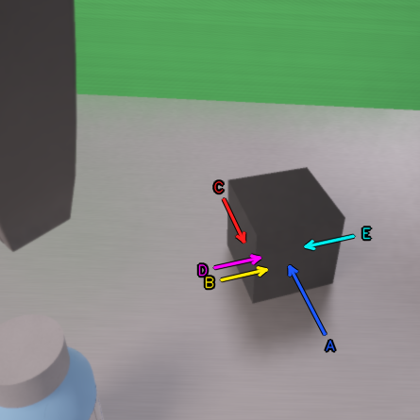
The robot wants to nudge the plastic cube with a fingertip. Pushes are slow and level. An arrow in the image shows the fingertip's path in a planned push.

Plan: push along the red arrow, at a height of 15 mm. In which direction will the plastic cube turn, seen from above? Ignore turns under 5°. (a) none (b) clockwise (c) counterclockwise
c
